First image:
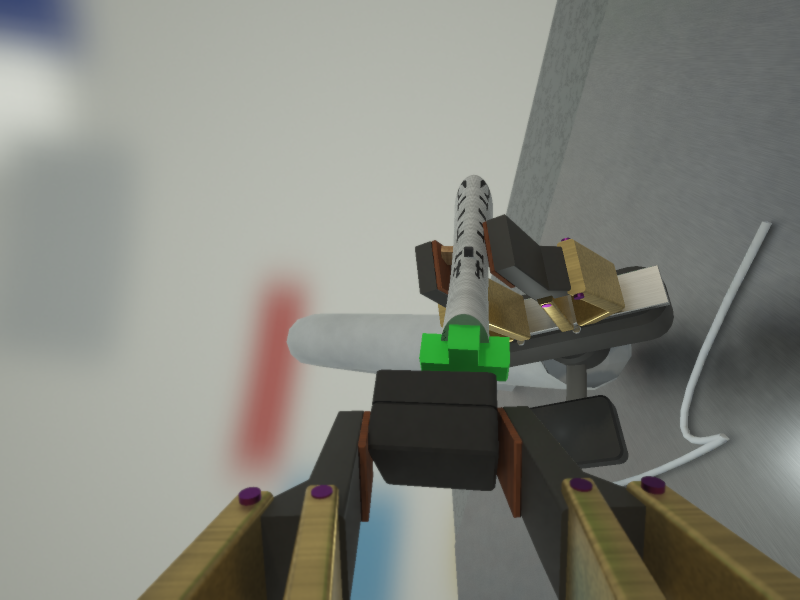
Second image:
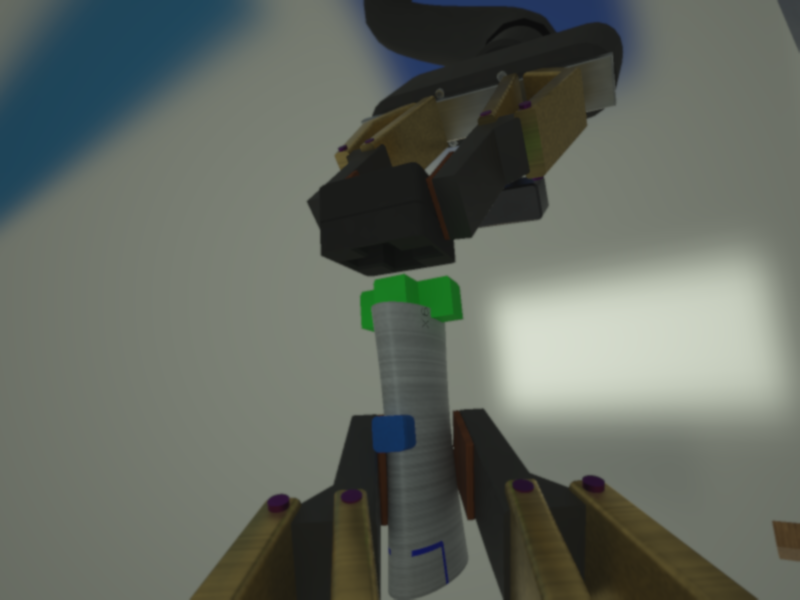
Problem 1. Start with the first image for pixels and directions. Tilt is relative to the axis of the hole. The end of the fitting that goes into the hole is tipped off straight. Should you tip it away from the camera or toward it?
away
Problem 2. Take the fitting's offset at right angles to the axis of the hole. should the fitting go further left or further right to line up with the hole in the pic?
further left
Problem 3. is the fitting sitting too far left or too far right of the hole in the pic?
too far right
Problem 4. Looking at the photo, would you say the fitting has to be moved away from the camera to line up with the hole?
No
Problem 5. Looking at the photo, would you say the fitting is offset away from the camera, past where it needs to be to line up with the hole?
Yes
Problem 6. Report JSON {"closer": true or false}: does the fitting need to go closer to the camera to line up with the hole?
{"closer": true}
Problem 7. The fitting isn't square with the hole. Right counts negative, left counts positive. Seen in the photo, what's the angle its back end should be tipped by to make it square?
2°
